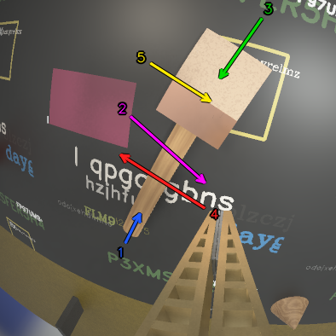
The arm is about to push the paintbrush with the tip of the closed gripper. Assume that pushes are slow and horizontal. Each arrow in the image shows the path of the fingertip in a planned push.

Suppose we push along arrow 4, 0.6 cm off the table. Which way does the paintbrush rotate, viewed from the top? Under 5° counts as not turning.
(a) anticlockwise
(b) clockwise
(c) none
b
